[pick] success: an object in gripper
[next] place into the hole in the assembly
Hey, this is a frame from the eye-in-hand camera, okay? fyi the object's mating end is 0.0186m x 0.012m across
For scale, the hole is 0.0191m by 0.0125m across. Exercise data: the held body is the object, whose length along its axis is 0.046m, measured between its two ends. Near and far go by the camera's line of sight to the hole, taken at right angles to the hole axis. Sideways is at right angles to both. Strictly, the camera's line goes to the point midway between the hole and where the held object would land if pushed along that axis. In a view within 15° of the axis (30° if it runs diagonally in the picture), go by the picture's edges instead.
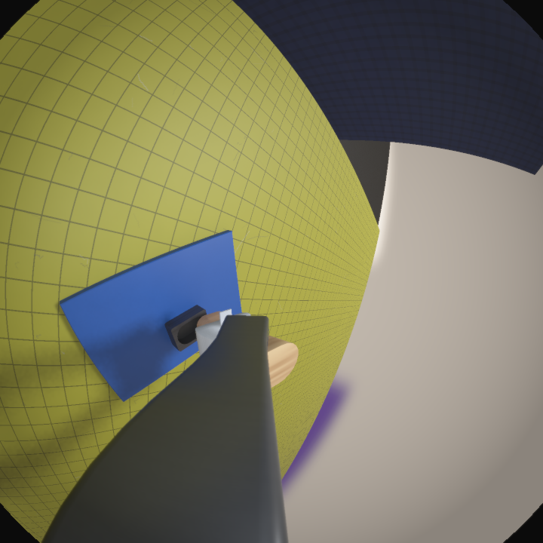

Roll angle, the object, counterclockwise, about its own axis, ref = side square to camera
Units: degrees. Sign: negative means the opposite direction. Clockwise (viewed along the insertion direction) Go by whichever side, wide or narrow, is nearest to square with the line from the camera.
-34
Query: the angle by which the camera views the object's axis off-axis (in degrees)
38
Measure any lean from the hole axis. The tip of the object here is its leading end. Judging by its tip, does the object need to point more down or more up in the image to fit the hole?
down
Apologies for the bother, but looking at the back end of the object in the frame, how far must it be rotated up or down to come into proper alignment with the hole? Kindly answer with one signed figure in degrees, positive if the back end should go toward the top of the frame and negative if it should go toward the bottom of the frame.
+8°
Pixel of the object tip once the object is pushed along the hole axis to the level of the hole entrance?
(205, 318)
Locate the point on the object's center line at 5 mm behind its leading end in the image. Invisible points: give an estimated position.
(216, 326)
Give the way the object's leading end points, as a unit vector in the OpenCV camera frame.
[-0.65, -0.26, 0.71]
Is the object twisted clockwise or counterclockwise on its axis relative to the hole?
Clockwise
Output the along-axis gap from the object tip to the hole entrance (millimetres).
5.3
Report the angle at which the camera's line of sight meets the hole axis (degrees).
44
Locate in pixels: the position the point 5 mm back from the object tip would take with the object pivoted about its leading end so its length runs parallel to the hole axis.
(218, 326)
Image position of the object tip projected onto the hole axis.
(198, 334)
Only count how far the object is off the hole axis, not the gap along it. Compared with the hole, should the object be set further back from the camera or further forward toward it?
Further forward
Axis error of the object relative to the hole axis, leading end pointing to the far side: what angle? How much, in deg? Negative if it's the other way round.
9
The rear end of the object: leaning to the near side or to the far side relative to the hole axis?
Near side
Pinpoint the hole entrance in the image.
(192, 330)
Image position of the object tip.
(211, 322)
